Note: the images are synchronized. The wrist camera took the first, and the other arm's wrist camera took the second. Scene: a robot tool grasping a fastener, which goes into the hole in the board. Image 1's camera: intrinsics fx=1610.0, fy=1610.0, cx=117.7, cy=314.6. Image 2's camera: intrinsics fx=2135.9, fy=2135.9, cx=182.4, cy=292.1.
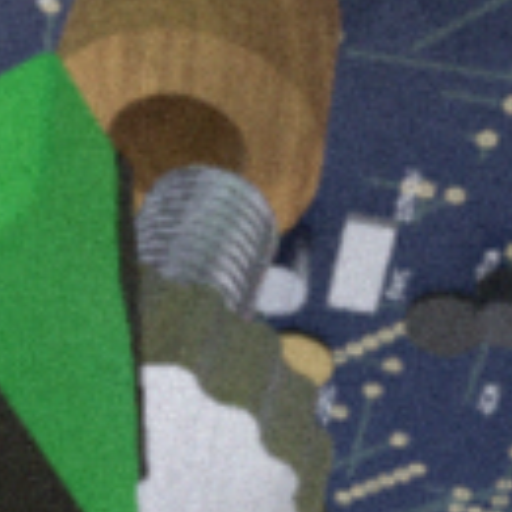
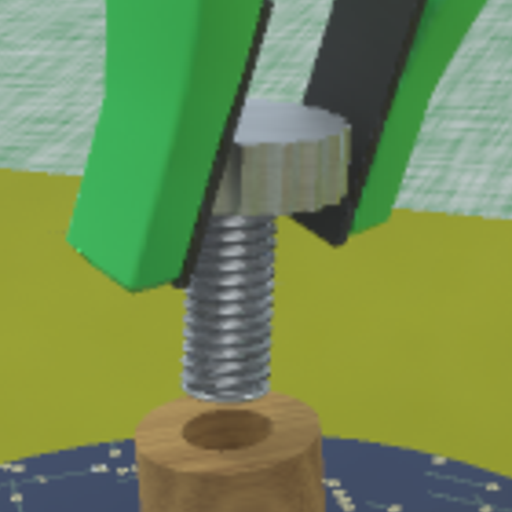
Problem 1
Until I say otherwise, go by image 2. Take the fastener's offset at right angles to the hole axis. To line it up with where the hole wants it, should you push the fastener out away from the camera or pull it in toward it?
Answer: Push out
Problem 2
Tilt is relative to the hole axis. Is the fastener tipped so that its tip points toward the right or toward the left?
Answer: Its tip points toward the left.
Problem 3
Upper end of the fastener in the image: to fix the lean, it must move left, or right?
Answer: left
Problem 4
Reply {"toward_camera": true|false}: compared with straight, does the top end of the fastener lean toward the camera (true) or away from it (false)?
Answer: {"toward_camera": false}
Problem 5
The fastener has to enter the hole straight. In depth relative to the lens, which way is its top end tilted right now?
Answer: Away from the lens
